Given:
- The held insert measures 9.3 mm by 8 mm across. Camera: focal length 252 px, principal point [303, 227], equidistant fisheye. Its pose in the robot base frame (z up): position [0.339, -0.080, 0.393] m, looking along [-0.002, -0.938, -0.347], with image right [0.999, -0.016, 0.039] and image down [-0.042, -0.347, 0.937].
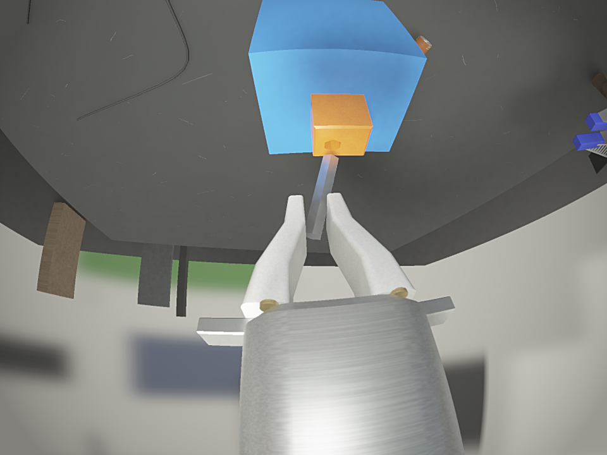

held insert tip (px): [330, 159]
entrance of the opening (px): [332, 145]
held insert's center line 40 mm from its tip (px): [313, 228]
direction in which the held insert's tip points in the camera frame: [0.24, -0.92, 0.32]
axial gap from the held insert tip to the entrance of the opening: 6.6 mm
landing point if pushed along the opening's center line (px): [329, 149]

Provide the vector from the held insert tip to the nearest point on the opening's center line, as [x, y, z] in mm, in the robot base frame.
[1.3, 3.6, 0.0]

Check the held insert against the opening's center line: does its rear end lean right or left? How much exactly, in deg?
left, 16°

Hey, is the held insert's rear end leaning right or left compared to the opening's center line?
left

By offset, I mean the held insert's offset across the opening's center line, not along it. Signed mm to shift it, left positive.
-1.8 mm

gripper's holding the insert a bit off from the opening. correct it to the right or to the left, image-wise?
to the right

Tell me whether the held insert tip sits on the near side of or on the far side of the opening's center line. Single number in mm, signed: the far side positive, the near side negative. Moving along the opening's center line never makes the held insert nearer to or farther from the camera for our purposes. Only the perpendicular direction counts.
3.4

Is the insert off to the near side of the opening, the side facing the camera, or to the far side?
far

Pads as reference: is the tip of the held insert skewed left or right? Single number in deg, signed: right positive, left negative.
18

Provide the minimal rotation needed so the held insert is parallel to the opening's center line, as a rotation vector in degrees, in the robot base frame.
[-1, 16, 0]

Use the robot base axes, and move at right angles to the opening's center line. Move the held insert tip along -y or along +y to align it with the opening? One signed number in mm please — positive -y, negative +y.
-3.6

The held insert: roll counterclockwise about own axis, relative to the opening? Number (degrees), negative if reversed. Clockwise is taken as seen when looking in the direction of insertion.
0
